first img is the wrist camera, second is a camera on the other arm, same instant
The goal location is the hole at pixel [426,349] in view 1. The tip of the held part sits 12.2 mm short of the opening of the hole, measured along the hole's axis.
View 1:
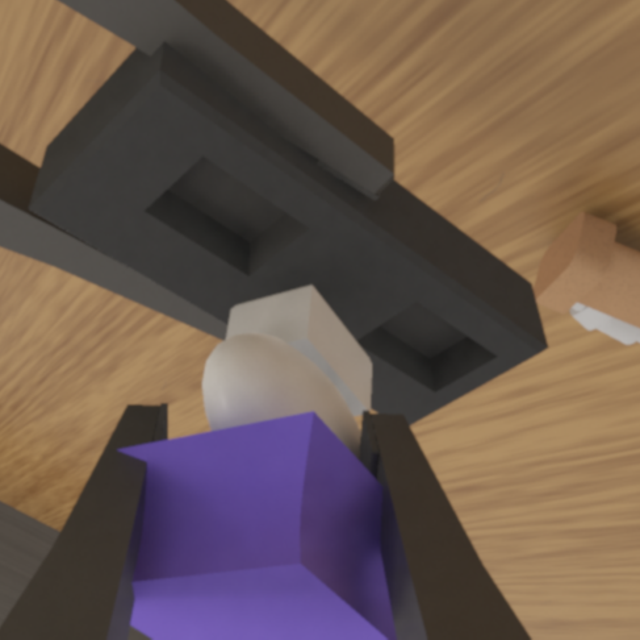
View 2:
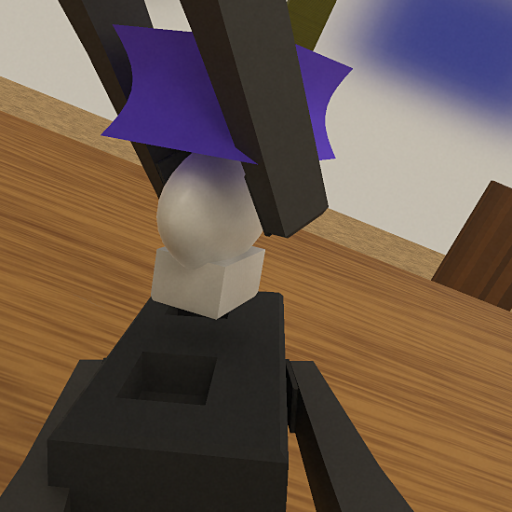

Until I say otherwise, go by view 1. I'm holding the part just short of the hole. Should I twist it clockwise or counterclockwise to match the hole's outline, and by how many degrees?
Counterclockwise, 19 degrees.

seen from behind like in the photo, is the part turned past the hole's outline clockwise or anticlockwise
clockwise

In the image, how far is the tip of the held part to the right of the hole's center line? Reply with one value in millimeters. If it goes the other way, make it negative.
-27.5

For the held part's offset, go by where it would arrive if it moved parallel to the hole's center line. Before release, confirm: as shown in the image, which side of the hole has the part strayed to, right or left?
Left

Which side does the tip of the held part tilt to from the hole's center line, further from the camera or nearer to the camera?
Nearer

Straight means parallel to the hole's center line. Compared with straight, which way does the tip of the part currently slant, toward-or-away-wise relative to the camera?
Toward the camera

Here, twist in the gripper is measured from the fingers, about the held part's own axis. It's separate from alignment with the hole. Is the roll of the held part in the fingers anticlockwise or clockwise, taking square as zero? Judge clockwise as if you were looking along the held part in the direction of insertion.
Anticlockwise

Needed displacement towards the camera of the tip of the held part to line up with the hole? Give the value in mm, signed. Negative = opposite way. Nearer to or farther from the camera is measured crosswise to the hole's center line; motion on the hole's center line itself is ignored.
-24.1

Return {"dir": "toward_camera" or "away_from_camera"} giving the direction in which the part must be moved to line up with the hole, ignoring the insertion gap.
{"dir": "away_from_camera"}

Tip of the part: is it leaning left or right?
Right.

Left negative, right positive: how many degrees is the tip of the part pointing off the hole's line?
6°
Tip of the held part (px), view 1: [303, 332]
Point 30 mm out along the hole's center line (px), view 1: [441, 456]
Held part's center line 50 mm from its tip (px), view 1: [281, 552]
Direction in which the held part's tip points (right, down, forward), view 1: [0.13, -0.75, 0.64]
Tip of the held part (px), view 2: [206, 298]
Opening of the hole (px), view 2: [201, 303]
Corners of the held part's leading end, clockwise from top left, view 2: [152, 300], [197, 280], [254, 296], [216, 319]
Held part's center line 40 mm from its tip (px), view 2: [228, 153]
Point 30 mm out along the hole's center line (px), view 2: [203, 214]
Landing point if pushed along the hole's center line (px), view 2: [204, 340]
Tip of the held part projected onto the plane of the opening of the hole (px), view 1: [302, 291]
